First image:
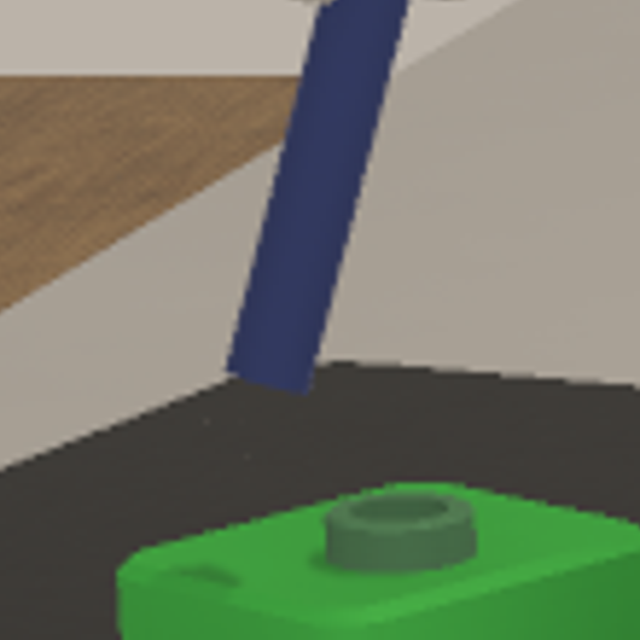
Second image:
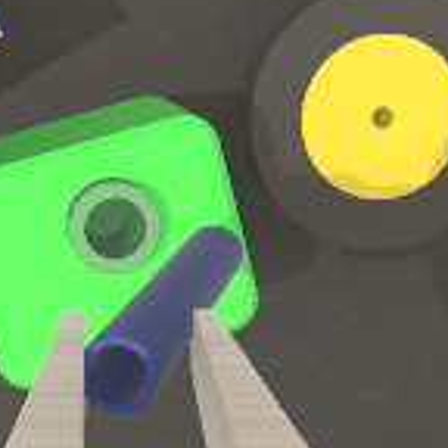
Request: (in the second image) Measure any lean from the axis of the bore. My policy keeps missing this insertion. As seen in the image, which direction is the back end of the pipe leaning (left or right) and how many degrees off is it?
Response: Left, 20 degrees

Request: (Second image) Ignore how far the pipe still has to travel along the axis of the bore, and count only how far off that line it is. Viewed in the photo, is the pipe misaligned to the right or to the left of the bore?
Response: Right

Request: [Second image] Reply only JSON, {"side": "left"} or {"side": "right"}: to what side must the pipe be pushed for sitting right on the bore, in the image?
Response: {"side": "left"}

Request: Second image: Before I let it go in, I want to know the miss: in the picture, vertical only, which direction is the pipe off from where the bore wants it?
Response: Down

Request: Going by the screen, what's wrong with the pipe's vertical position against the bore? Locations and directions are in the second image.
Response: It's low
